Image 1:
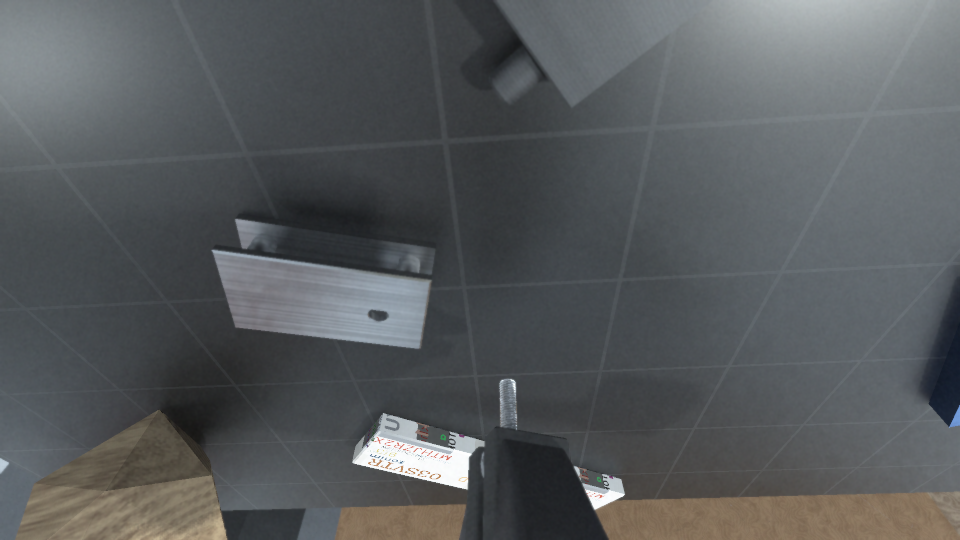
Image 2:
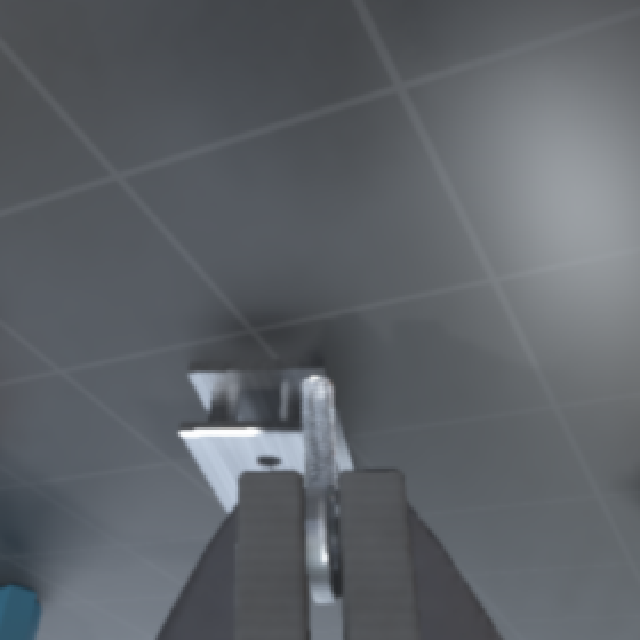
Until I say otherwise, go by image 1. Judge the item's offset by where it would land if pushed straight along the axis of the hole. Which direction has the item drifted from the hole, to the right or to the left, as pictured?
It has drifted to the right.
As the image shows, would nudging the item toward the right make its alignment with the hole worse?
Yes
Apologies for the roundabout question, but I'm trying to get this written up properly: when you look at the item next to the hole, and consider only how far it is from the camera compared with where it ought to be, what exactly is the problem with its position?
It's too far from the camera
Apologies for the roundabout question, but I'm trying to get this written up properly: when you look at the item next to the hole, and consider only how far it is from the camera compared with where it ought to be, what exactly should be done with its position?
Move it closer to the camera
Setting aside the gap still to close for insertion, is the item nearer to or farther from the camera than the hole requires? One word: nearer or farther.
farther
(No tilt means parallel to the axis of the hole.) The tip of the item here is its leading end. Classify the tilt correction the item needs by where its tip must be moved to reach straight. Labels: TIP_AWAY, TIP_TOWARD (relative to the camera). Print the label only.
TIP_AWAY
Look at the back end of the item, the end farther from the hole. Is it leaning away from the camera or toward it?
Away
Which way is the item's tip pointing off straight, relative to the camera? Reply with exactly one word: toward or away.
toward
